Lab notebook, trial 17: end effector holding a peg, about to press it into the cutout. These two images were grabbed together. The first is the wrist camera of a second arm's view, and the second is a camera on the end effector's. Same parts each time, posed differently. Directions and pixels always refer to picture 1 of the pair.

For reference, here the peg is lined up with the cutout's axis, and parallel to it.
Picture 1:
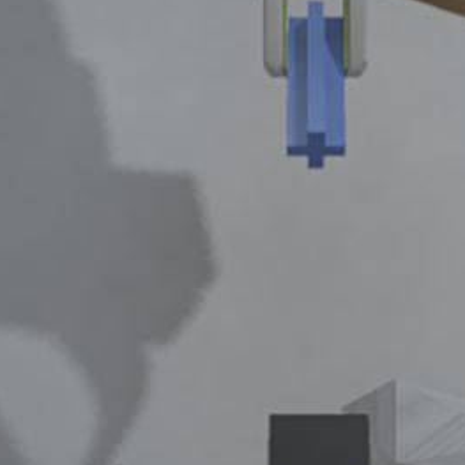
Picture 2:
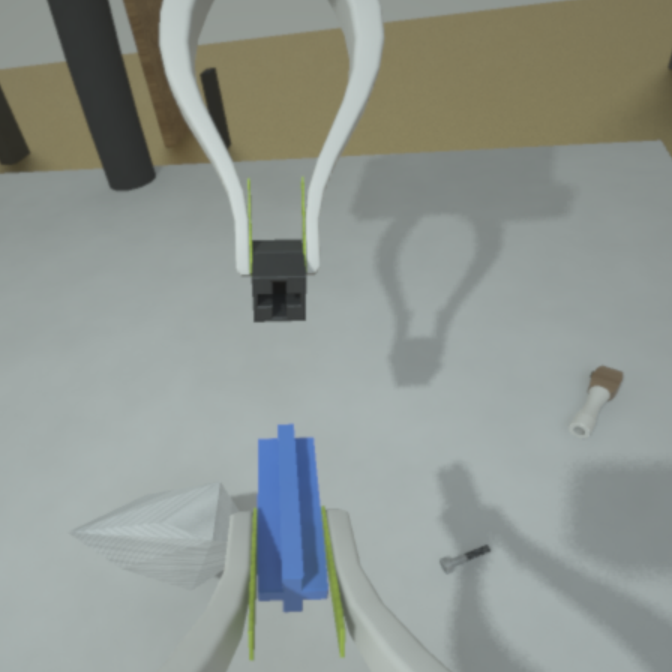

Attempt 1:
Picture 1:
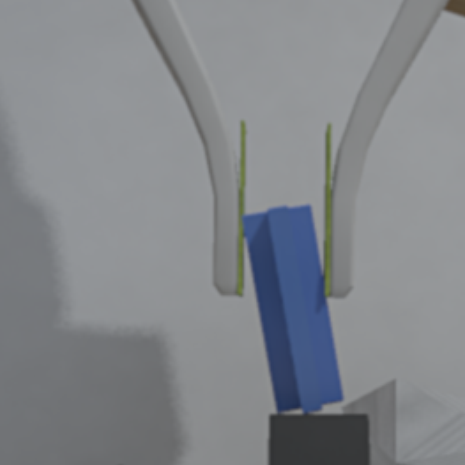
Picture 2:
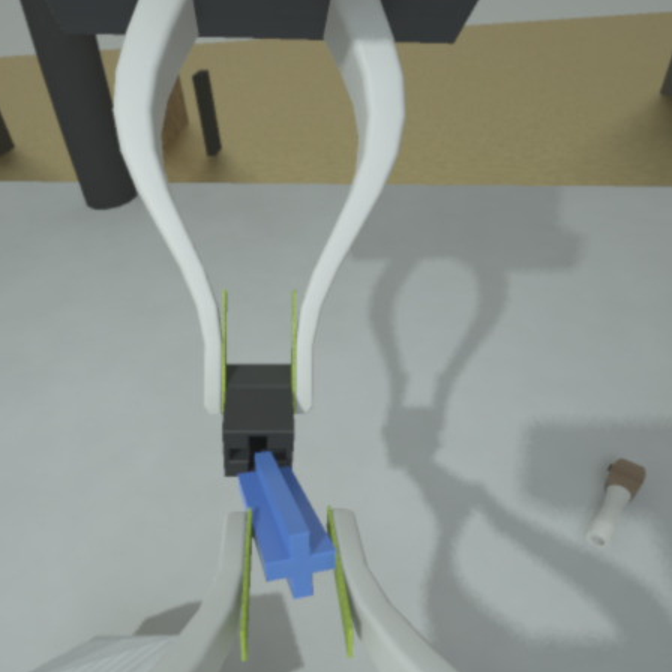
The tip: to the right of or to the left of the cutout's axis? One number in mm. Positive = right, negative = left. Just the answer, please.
-2
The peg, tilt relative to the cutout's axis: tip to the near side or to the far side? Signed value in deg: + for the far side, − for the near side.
26.5
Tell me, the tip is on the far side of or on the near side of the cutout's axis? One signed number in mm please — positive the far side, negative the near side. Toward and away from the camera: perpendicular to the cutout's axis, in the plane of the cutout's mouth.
3
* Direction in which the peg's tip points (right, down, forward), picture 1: [0.17, 0.98, 0.09]

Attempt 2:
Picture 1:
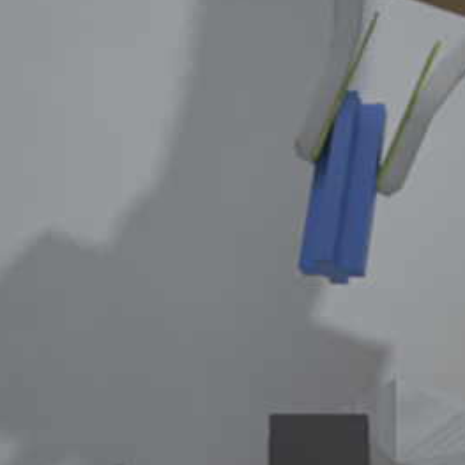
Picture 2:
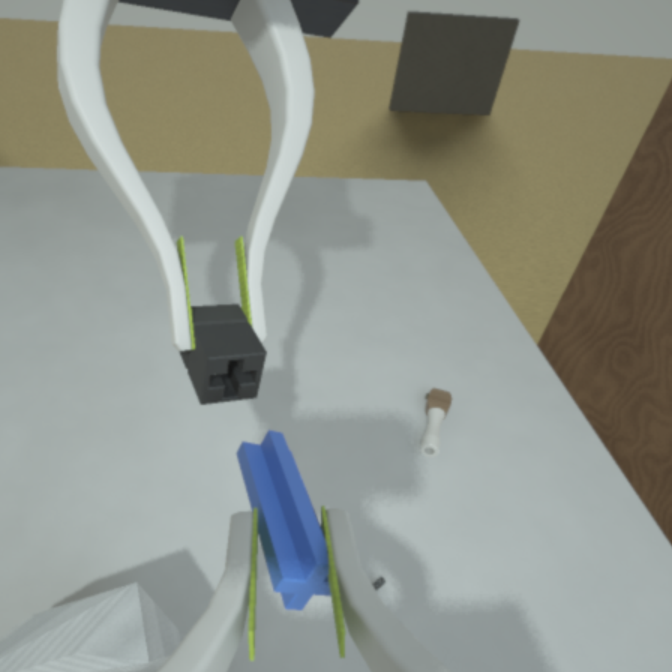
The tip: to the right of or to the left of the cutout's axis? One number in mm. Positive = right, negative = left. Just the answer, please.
3
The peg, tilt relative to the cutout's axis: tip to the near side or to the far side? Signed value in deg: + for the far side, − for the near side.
6.2
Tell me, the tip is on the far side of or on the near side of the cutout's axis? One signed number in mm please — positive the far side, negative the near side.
-3
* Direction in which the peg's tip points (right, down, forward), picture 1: [-0.15, 0.96, -0.25]

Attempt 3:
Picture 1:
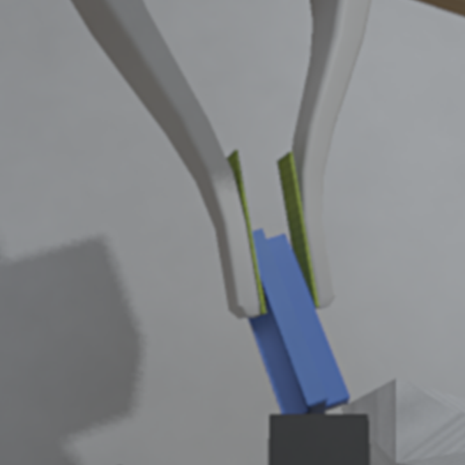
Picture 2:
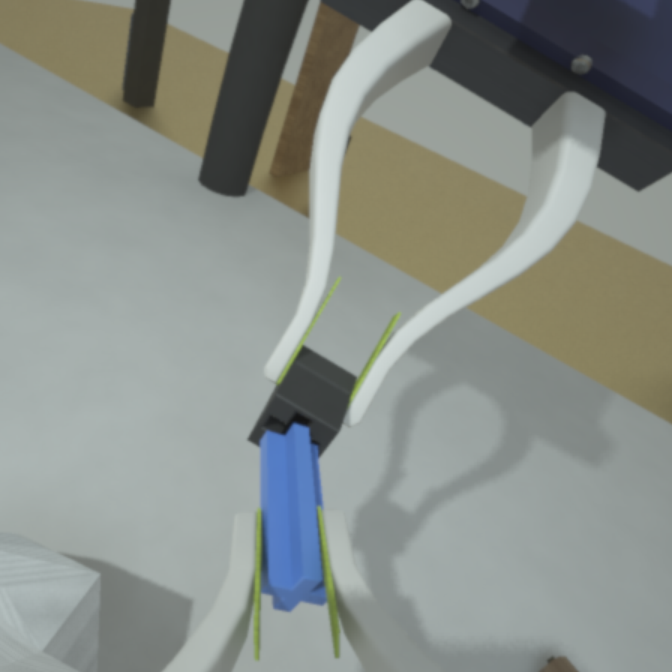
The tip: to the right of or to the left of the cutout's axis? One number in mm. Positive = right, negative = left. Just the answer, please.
0
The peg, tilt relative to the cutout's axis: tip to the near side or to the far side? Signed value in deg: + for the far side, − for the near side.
-0.3
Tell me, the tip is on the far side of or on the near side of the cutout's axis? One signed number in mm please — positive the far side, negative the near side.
0
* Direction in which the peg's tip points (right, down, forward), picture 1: [0.34, 0.87, -0.35]

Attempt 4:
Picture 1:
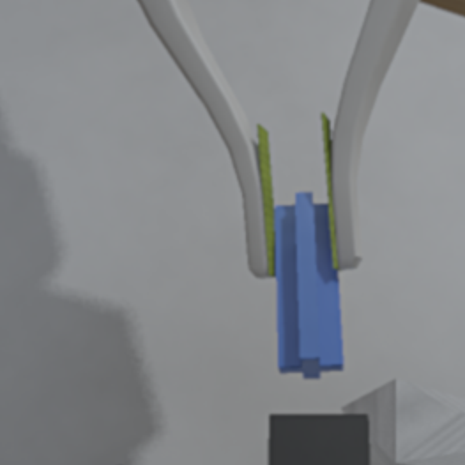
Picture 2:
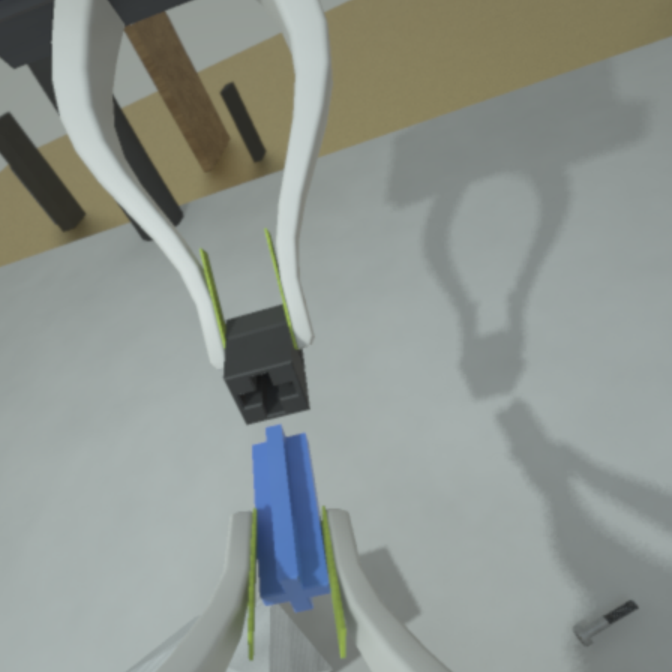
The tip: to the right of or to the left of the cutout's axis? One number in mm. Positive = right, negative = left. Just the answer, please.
-1
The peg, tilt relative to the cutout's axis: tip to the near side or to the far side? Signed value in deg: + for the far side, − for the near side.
-0.3
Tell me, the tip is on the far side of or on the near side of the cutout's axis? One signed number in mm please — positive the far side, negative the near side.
5
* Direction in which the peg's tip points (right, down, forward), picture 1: [0.03, 0.93, -0.37]

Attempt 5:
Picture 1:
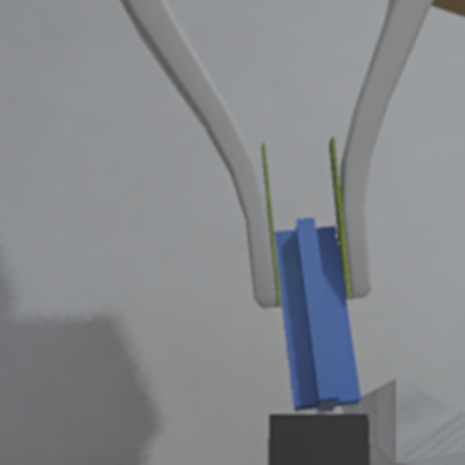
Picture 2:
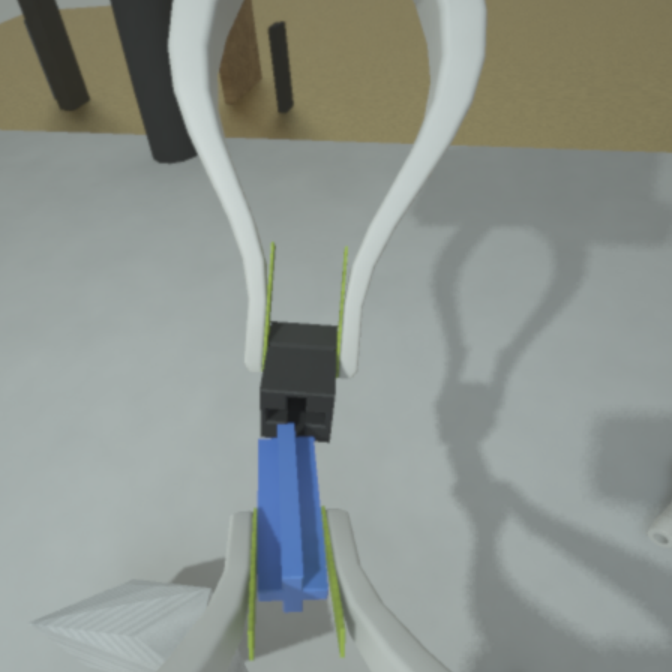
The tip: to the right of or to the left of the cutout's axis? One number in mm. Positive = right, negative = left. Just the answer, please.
2
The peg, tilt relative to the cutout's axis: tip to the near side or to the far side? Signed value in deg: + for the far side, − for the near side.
4.0
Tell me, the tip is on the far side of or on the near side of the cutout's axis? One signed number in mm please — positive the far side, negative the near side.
4
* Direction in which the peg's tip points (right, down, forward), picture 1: [0.12, 0.95, -0.30]
